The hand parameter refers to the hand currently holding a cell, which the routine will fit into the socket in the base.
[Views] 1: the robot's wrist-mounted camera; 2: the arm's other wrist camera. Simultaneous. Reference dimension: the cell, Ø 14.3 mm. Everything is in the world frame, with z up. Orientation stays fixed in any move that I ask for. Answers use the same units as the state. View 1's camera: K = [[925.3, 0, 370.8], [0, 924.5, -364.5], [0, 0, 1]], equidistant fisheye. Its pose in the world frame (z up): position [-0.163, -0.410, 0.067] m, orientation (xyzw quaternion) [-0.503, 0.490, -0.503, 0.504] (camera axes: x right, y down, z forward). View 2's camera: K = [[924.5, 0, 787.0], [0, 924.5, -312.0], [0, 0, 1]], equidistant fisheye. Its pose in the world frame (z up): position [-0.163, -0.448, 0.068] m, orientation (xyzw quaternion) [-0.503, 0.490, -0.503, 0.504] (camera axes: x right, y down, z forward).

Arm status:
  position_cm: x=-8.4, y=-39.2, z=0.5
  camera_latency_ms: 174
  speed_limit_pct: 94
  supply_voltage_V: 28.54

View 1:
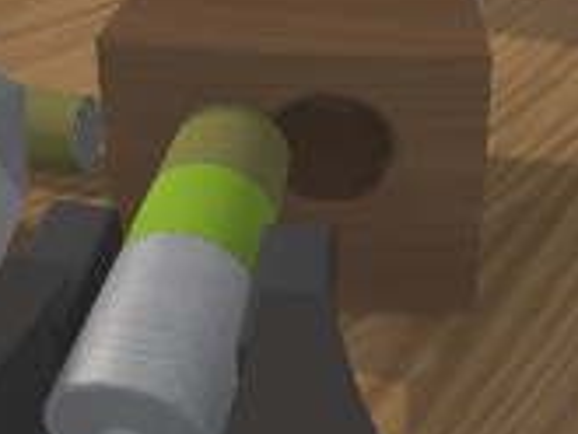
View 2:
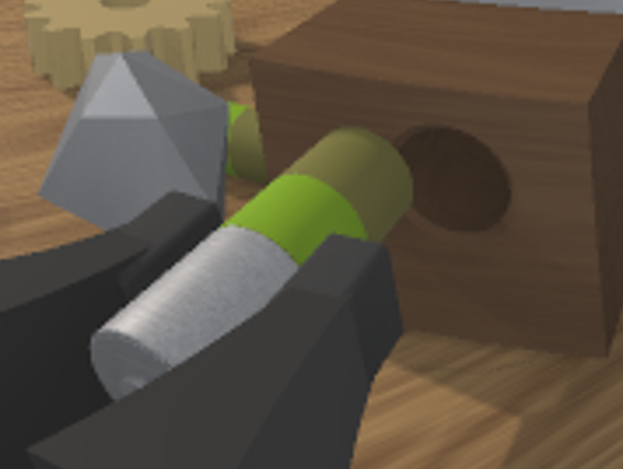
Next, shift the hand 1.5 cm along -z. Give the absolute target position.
x=-8.4, y=-39.2, z=-1.0
